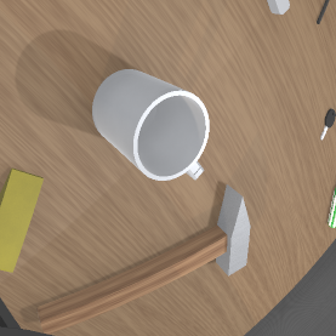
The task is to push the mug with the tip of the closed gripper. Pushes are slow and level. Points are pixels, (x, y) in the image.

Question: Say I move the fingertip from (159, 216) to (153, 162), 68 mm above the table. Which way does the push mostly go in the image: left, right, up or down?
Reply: up

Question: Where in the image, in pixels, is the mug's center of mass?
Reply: (148, 122)

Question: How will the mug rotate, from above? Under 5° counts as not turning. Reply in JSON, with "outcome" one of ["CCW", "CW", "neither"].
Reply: {"outcome": "CW"}
